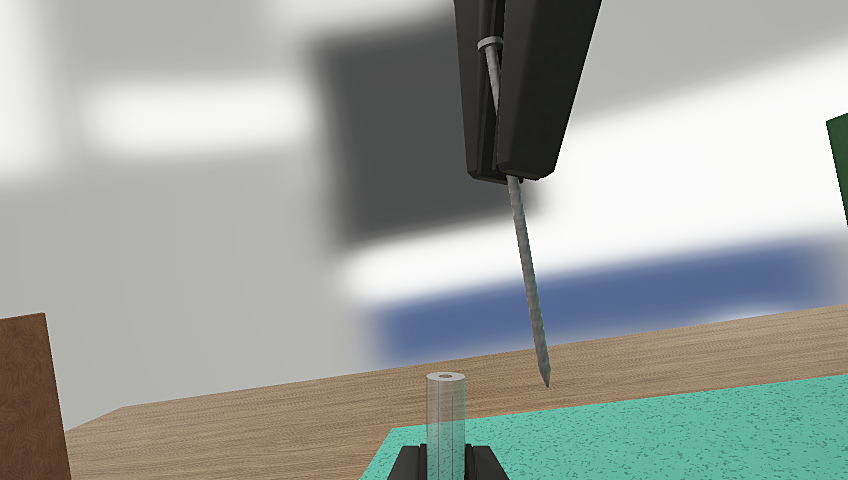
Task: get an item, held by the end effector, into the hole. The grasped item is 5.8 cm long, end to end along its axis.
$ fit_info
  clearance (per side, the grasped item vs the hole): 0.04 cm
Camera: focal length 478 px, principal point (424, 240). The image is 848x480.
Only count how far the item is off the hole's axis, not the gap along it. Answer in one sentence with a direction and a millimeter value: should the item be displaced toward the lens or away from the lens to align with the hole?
It should be displaced 11.8 mm away from the lens.
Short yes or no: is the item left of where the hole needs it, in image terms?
No
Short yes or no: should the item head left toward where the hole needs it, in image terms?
Yes
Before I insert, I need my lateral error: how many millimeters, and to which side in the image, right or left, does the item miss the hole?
17.7 mm, right
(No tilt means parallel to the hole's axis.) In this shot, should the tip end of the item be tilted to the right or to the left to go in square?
It should be tilted to the left.
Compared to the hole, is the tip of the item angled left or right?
Right.
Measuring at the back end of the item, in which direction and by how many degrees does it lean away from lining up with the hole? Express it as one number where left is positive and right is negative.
+9°
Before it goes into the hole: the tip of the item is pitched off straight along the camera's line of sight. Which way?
Away from the lens
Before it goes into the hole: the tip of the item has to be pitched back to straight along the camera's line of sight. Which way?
Toward the lens
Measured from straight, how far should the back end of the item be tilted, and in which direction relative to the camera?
2°, away from the camera
